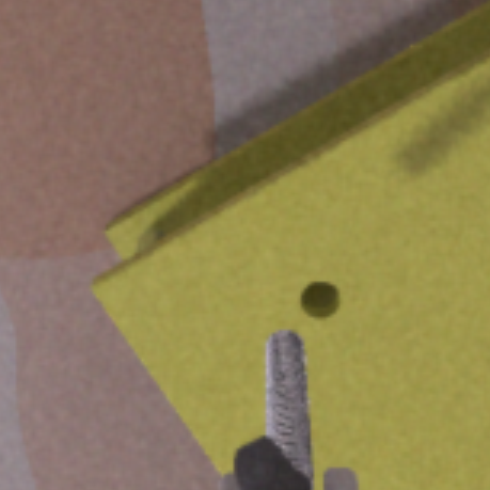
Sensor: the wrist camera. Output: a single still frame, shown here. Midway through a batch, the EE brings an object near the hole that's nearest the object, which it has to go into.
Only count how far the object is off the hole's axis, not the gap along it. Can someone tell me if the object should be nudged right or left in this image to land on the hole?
It should be nudged right.
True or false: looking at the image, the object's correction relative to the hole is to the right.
True
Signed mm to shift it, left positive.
-5.3 mm
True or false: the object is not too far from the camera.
True
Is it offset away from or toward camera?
Toward
